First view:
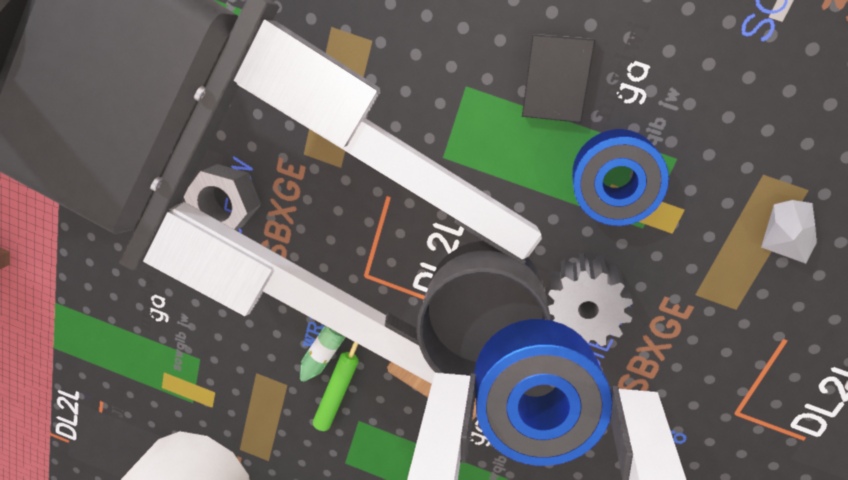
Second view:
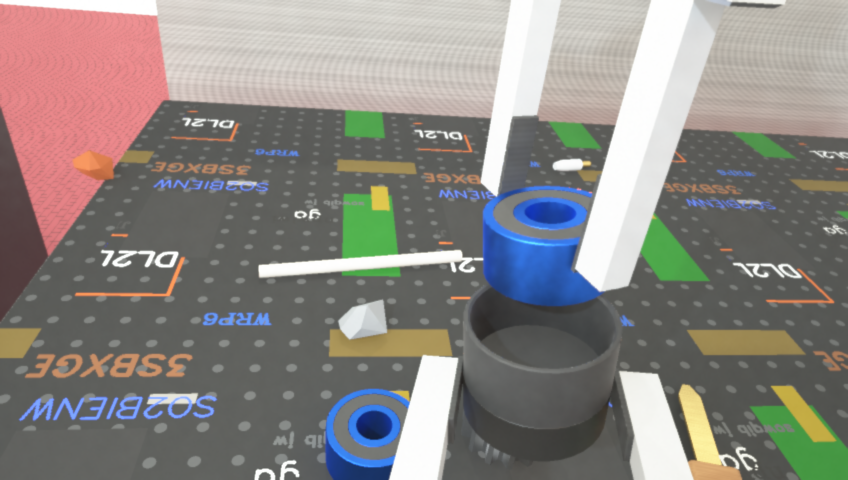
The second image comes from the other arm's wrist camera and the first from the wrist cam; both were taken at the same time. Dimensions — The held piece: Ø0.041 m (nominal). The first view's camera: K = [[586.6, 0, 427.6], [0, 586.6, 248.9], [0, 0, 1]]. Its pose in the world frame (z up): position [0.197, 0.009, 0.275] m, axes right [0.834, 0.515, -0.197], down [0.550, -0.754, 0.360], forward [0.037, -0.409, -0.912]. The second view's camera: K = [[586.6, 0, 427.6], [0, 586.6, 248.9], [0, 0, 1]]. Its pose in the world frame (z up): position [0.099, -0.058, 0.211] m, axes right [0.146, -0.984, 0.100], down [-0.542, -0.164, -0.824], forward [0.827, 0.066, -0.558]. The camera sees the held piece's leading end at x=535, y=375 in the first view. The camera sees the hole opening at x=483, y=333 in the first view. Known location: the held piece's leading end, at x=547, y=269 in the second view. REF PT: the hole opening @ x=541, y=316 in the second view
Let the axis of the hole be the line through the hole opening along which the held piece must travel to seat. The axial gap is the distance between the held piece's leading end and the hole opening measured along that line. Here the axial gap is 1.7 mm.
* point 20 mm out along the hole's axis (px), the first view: x=482, y=360
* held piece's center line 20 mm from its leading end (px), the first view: x=543, y=407
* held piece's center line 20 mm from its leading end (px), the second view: x=550, y=213
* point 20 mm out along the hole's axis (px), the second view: x=547, y=259
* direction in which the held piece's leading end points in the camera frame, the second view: [0.05, 0.87, 0.49]
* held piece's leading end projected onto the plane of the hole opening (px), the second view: x=546, y=273
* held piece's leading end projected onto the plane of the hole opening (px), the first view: x=535, y=373

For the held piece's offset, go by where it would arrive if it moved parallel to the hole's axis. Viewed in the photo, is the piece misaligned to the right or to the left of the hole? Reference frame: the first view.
Right

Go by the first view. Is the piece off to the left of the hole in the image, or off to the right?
It's off to the right.

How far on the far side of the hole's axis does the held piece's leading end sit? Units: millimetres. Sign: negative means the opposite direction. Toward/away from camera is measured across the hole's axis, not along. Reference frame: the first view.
14.9

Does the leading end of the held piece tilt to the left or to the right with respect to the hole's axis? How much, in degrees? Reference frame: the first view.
left, 3 deg

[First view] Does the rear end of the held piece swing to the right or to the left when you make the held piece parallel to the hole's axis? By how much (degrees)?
left, 3 deg

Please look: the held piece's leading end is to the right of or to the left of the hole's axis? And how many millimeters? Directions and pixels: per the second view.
right, 0.2 mm
